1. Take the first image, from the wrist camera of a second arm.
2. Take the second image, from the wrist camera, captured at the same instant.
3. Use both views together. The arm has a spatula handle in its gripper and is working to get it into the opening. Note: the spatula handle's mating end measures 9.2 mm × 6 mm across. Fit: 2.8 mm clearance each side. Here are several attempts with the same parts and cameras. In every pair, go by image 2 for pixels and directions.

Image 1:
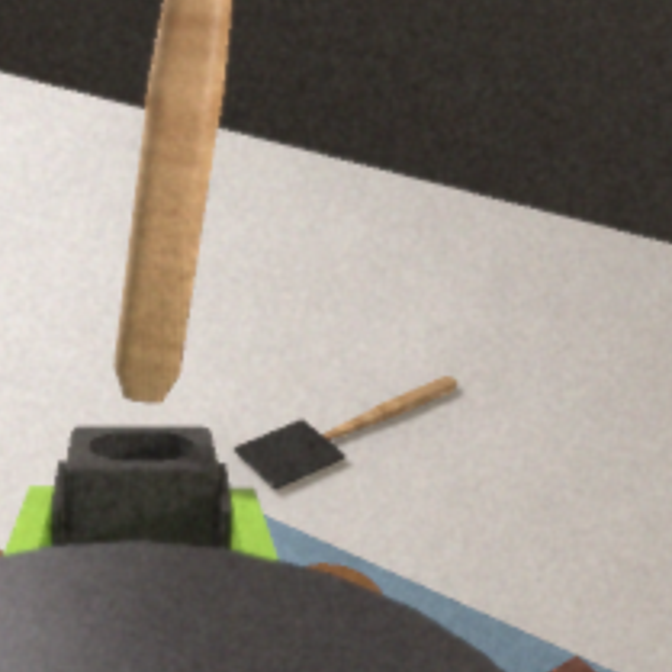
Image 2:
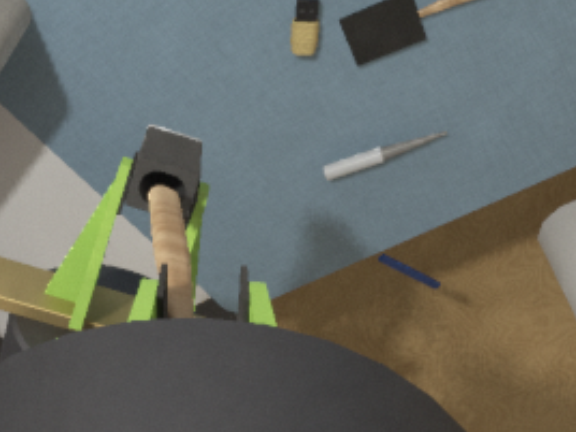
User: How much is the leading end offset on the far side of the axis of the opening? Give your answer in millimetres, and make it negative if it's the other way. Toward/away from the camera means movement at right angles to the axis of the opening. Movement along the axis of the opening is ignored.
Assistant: -2
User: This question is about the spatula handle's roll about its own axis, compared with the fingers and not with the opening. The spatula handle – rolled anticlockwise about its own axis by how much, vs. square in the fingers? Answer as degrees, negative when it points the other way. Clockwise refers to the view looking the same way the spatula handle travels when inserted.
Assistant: -19
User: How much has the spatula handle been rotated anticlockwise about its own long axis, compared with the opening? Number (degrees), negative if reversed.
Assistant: -3
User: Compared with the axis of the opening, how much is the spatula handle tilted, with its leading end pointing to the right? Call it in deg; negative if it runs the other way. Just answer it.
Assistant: -7
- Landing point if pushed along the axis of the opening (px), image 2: (164, 185)
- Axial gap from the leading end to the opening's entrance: 6 mm

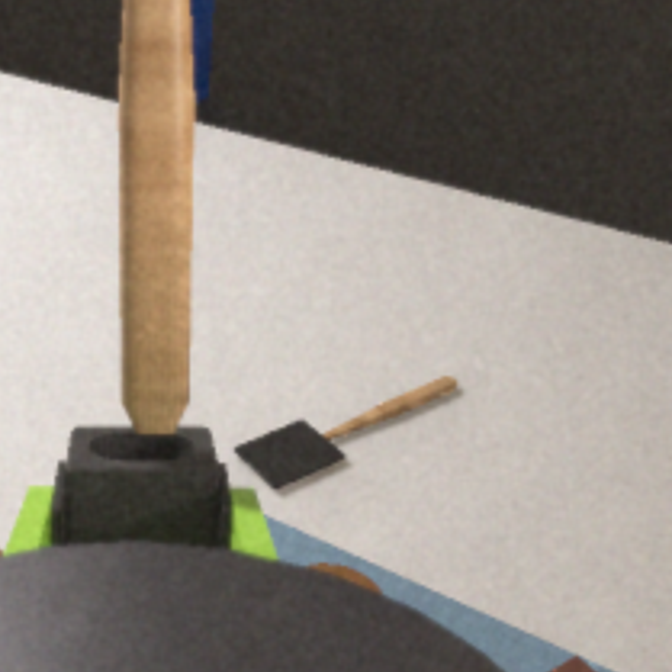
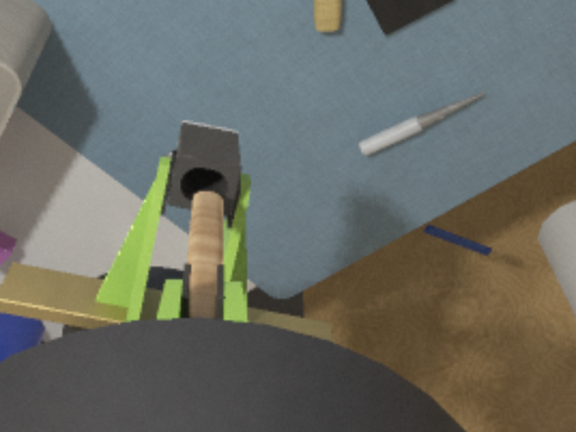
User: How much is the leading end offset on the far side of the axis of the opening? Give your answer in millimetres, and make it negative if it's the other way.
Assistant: 2
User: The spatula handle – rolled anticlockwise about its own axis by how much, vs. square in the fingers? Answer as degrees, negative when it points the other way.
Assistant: -9
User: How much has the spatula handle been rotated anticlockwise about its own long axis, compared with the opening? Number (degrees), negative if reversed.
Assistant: 0
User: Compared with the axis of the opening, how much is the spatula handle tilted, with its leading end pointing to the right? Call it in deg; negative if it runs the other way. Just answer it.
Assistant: 0
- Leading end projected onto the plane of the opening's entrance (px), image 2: (208, 193)
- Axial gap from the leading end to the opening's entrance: 3 mm

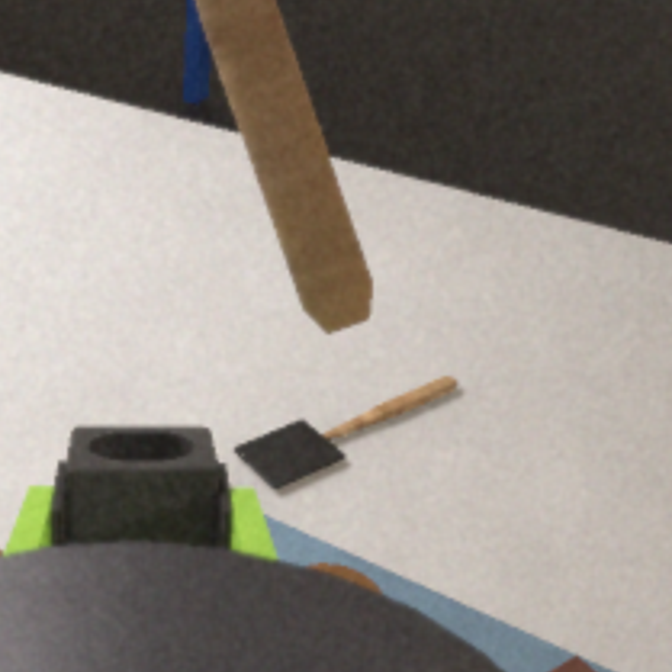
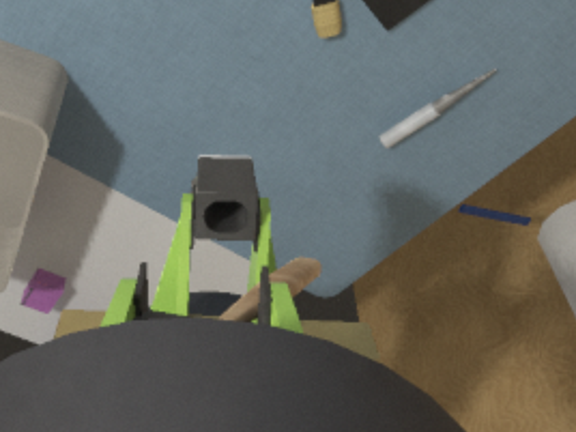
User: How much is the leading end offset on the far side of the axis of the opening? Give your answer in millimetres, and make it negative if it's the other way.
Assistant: 13
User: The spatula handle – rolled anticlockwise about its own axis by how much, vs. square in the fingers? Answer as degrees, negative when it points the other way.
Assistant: -3
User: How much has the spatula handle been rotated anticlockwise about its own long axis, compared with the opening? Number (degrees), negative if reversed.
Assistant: 0
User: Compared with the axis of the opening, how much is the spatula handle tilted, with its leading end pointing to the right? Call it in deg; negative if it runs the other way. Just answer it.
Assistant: 16
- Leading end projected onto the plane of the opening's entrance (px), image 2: (302, 240)
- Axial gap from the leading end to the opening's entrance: 19 mm

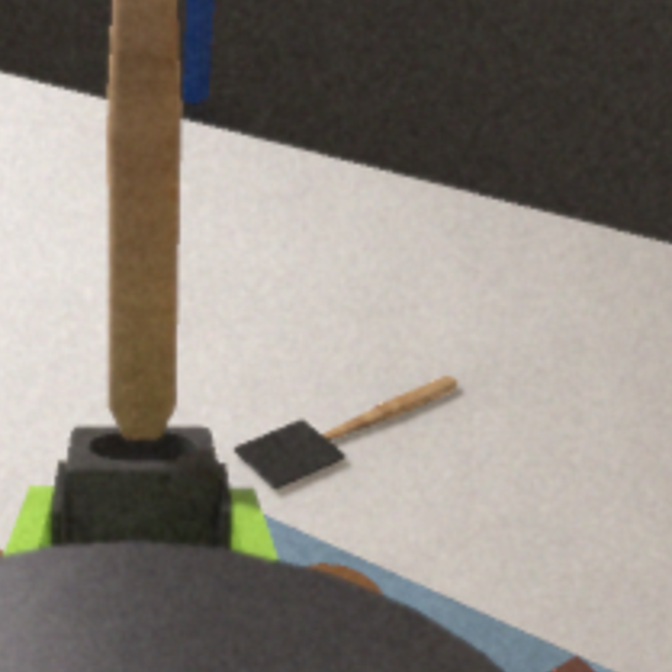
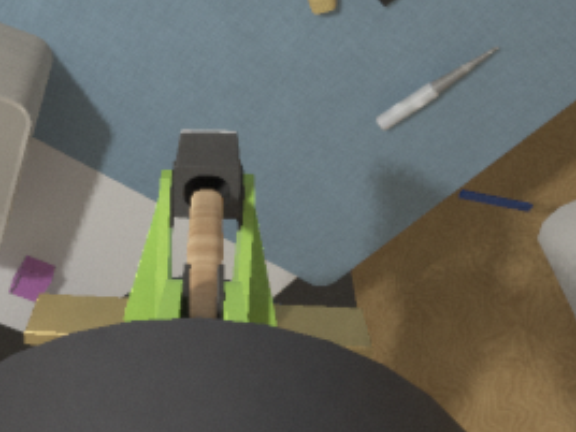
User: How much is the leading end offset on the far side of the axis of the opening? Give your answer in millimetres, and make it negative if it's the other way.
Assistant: 0
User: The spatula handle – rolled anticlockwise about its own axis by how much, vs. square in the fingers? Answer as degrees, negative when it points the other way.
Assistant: 0
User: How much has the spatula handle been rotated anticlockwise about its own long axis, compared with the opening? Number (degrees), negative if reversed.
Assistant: 0
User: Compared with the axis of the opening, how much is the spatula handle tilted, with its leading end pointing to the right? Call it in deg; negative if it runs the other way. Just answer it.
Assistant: 0
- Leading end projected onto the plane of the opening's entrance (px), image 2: (207, 193)
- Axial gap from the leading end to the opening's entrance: 2 mm

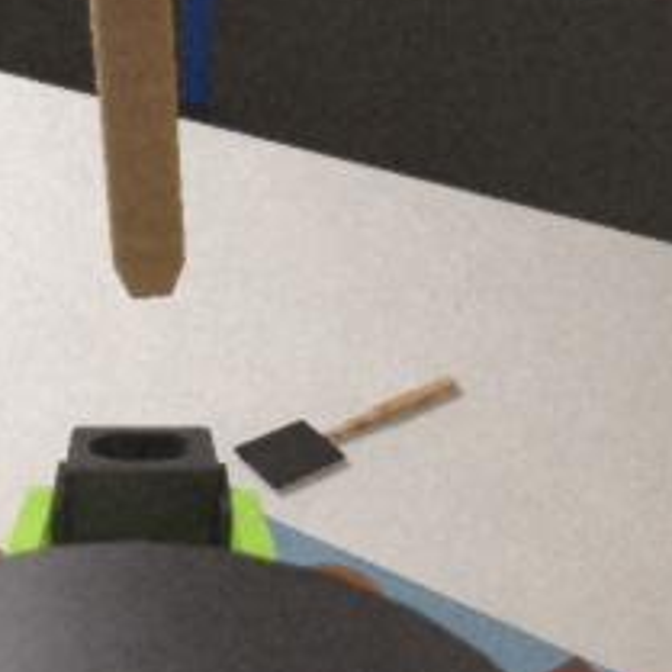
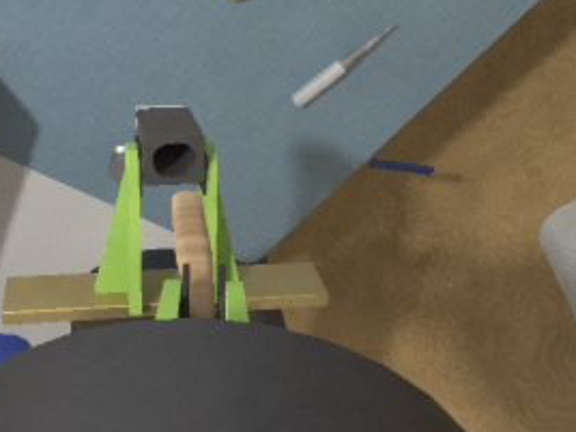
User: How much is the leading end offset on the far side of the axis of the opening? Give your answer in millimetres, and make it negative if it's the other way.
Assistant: 4
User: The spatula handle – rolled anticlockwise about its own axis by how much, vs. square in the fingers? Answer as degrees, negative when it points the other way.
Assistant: 0
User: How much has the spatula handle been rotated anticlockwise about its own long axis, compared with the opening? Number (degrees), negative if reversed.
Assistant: -1
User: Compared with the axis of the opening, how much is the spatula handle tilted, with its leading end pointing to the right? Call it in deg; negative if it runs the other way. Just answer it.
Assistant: 4
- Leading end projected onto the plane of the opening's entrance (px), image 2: (177, 172)
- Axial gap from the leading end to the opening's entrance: 22 mm

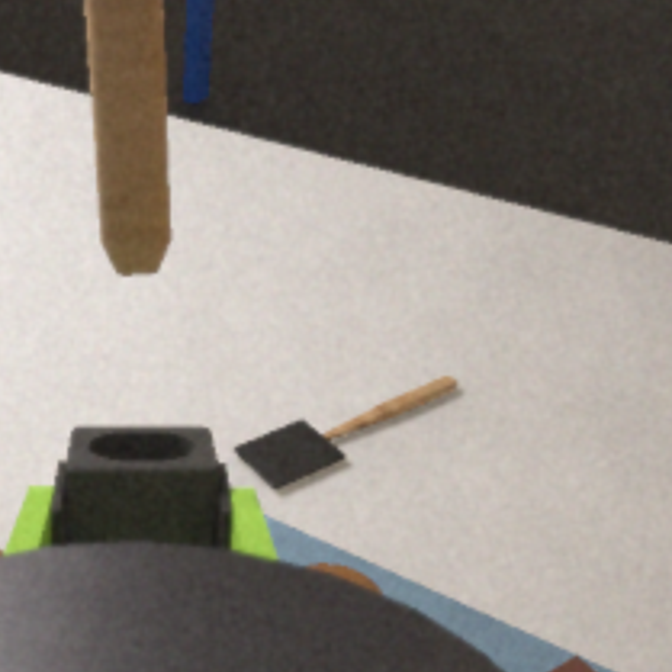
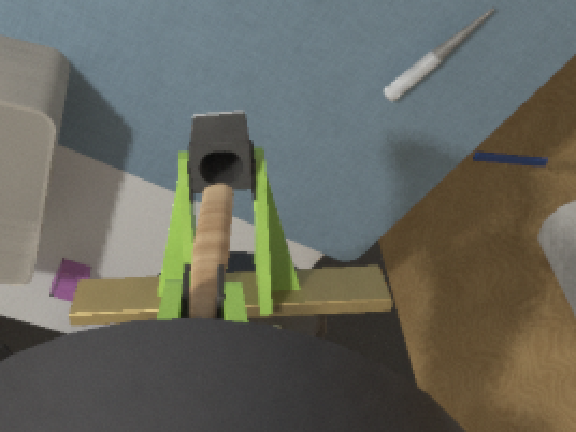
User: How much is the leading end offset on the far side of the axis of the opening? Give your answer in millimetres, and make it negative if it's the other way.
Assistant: -1
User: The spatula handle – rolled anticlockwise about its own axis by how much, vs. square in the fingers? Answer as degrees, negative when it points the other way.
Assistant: 9
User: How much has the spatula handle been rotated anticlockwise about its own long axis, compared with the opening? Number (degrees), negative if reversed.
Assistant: 3
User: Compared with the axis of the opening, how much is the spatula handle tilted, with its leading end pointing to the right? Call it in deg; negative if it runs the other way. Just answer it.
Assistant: 3
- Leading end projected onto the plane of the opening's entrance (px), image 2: (218, 163)
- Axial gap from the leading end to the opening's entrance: 24 mm
